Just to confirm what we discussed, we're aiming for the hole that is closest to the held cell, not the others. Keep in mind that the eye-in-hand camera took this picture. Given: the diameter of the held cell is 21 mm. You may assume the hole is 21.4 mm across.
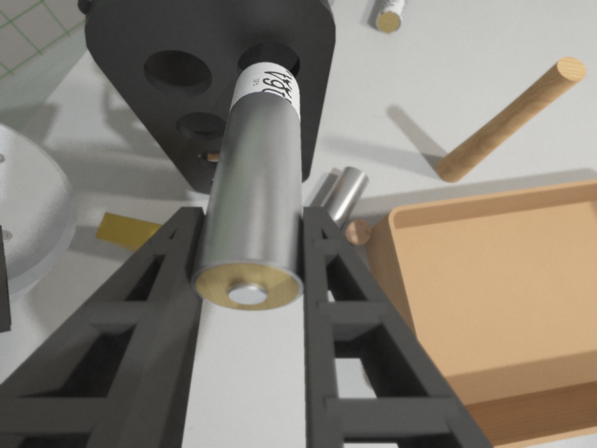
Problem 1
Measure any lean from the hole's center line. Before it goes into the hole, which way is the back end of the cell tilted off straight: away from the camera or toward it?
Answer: The back end is tilted 23° toward the camera.
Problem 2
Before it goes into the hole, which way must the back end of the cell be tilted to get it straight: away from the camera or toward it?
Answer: The back end must be tilted 23° away from the camera.
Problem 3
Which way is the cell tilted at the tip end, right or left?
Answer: Right
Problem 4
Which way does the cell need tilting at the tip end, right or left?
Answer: Left
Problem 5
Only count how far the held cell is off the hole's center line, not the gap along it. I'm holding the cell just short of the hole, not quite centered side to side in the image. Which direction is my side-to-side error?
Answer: Leftward.
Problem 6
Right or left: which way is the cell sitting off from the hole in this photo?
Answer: left
